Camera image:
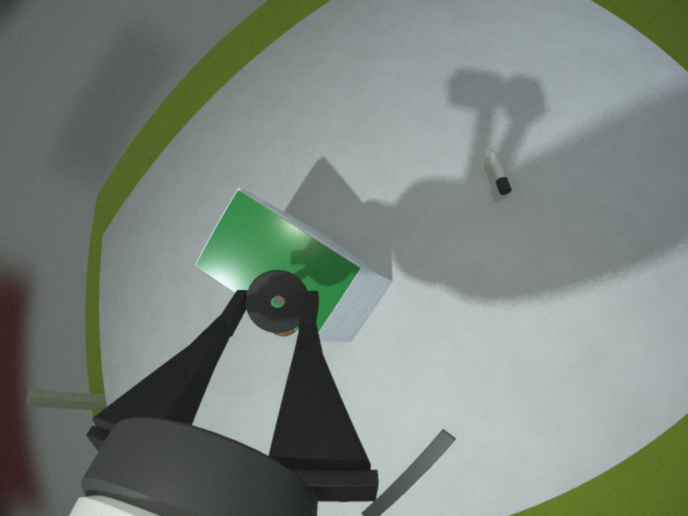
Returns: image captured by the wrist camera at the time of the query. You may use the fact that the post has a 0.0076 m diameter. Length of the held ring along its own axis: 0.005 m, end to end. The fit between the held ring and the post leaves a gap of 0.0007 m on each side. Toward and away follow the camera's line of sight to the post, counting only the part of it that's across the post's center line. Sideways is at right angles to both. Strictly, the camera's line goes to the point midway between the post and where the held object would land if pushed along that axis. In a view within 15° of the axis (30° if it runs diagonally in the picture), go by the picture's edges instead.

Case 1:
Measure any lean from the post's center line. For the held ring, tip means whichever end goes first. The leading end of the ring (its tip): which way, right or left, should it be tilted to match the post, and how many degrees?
Right, 11°
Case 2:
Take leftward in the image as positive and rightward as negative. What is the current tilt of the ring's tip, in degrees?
11°
